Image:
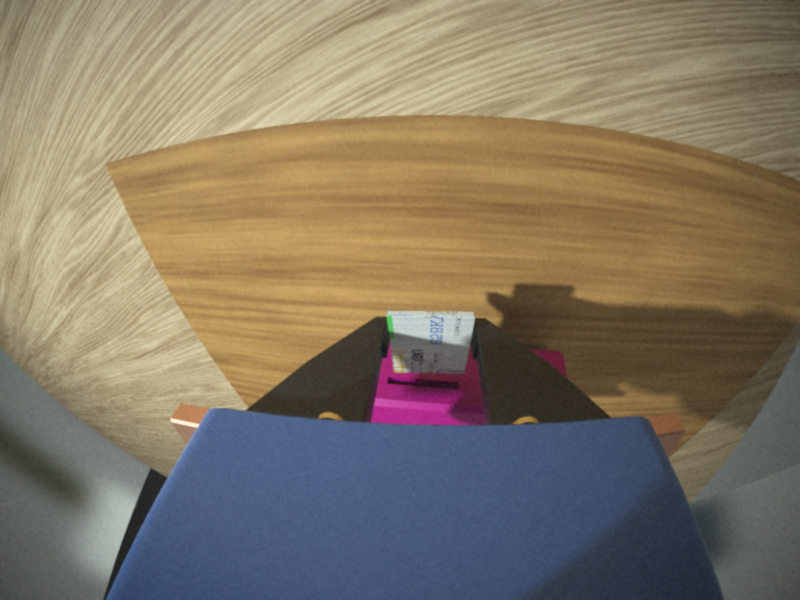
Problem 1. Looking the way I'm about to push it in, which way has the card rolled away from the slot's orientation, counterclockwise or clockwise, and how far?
Counterclockwise, 5°.
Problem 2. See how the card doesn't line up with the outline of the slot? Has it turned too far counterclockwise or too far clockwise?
counterclockwise
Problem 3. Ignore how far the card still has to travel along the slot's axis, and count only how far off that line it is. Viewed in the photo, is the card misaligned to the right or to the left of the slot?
Right
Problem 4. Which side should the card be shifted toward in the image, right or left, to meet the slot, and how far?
Left, 2.4 mm
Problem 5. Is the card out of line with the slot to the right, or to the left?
right
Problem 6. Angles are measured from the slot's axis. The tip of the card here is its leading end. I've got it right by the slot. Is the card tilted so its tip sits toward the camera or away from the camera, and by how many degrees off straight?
Tip away from the camera, 6°
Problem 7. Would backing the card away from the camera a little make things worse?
Yes
